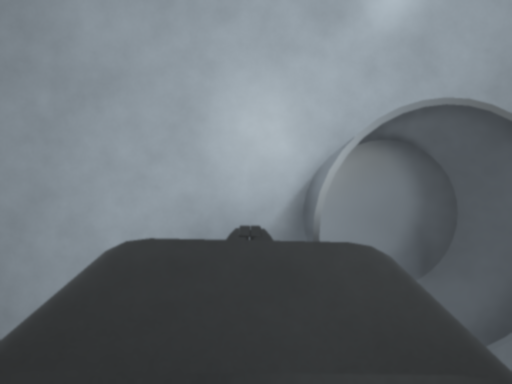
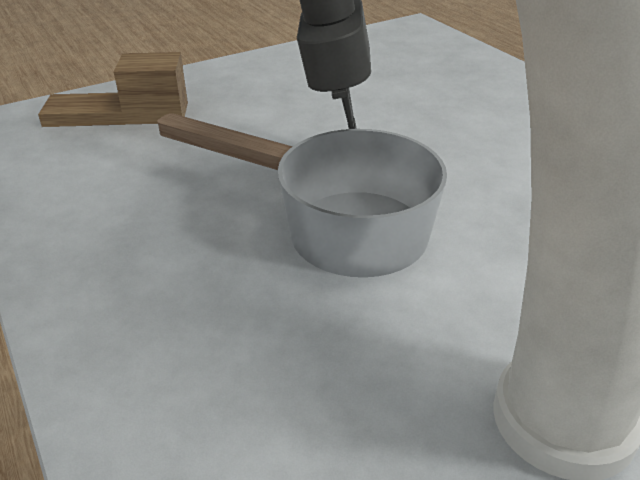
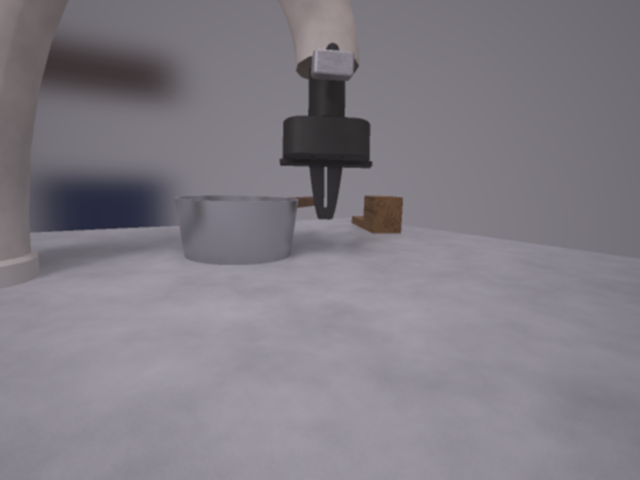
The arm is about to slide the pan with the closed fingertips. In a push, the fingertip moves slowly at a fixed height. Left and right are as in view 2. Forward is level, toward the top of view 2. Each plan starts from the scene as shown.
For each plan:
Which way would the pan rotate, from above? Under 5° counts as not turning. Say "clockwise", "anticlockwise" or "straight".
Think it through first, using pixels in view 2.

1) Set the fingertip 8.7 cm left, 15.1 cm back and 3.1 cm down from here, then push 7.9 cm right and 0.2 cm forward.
Center of mass: (350, 205)
Path: (255, 256) to (350, 254)
Looking along the push, its line passes 5.1 cm right of the center of mass.
Pushing on the right turns it counterclockwise.
Answer: anticlockwise

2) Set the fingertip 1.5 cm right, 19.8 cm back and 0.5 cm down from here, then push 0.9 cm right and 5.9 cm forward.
Center of mass: (350, 205)
Path: (384, 268) to (390, 221)
Looking along the push, its line passes 3.6 cm right of the center of mass.
Pushing on the right turns it counterclockwise.
Answer: anticlockwise

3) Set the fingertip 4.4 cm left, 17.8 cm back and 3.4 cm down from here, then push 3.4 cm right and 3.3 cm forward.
Center of mass: (350, 205)
Path: (306, 279) to (347, 253)
Looking along the push, its line passes 3.1 cm right of the center of mass.
Pushing on the right turns it counterclockwise.
Answer: anticlockwise
